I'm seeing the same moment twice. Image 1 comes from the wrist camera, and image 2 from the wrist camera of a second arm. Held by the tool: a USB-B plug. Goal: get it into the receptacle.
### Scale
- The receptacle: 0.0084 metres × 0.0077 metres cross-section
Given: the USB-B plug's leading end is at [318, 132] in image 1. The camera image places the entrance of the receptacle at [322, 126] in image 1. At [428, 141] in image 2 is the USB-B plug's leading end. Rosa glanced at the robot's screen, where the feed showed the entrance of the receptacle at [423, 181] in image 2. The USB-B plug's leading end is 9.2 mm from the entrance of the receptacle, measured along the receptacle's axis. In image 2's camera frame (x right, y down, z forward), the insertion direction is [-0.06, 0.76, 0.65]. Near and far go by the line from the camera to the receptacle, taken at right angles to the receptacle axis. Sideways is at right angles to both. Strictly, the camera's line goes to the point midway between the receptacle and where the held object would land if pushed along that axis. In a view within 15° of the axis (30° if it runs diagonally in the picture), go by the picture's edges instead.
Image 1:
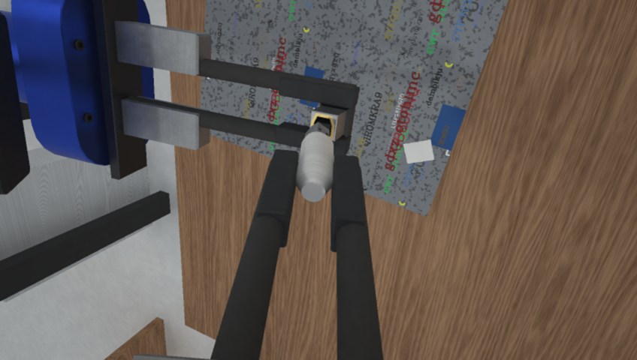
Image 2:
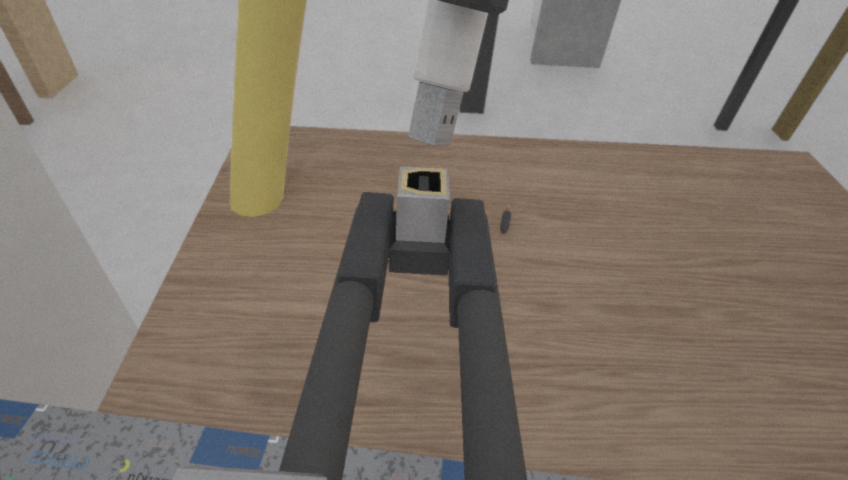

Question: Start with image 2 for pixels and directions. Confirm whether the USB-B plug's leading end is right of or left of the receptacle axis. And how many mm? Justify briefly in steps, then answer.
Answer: Tip at [428, 141], receptacle at [423, 181]
Gap along the axis ≈ 9.2 mm
Pushed straight in, it lands at [425, 176]
Its miss has a component of 1.3 px right
Scale that way ≈ 4.35 px/mm
Offset = 1.3 / 4.35 = 0.3 mm
So: Right, 0.3 mm
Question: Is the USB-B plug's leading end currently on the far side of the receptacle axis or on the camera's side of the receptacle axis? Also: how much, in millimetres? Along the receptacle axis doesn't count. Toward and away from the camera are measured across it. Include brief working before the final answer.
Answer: Image 2: tip at [428, 141], receptacle at [423, 181]
Image 1: tip at [318, 132], receptacle at [322, 126]
Let g be the gap along the axis, d the offset away from image 2's camera, and s the offset to the right in image 2
s ≈ 0.3 mm
In image 2 it looks 8.6 mm out along the axis: 0.83 g + 0.55 d = 8.6
In image 1 it looks 2.7 mm out along the axis: 0.41 g - 0.69 d + 0.6 s = 2.7
Solving: g = 9.2 mm, d = 1.8 mm
So: Far side, 1.8 mm
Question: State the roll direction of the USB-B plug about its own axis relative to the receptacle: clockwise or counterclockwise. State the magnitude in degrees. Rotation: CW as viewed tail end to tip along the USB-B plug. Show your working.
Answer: Across its tip, its midline runs from [414, 137] to [442, 146]
Matched to the receptacle, that would run from [411, 138] to [444, 145]
So it's rolled about 32° clockwise
So: Clockwise, 32°
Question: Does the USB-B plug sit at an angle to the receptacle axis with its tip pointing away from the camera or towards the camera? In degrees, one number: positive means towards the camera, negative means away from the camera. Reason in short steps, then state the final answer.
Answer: If it were straight, the USB-B plug would be seen about 61° from end-on
It's seen about 81° from end-on
Its tail end leans 81 - 61 = 20° away from the camera, so its tip points towards the camera
So: 20
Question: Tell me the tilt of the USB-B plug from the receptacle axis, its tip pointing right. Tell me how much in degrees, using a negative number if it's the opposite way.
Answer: -8
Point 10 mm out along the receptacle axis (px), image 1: [314, 131]
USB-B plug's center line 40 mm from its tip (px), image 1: [313, 185]
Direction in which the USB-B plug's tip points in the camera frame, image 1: [0.04, -0.53, 0.84]
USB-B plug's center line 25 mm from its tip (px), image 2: [455, 19]
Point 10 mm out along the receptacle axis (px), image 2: [426, 142]
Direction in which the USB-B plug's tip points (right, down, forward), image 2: [-0.22, 0.92, 0.34]
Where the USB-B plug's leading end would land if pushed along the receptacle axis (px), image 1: [326, 127]
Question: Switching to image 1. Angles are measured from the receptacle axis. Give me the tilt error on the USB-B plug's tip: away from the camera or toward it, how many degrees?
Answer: Away from the camera, 10°
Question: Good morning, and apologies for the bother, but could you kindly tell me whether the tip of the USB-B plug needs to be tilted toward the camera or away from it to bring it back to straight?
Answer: Toward
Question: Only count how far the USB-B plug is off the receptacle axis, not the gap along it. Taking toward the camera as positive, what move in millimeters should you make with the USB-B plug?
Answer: -1.1 mm
